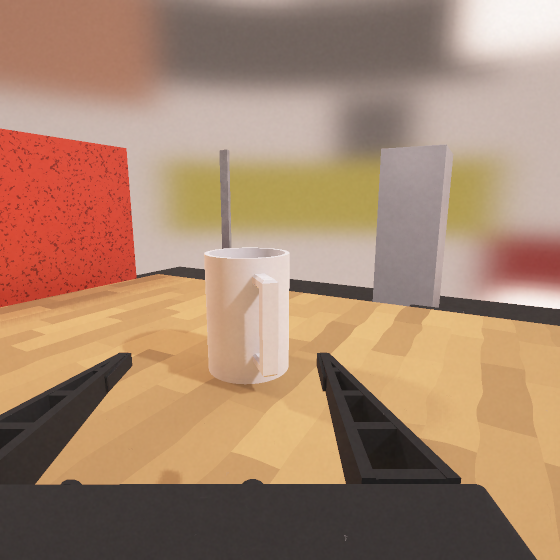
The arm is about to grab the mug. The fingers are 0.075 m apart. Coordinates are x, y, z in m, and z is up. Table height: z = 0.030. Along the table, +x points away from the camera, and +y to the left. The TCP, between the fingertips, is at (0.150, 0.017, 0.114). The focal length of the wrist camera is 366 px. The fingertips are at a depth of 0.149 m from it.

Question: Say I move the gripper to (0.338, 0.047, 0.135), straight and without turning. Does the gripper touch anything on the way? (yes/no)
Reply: yes
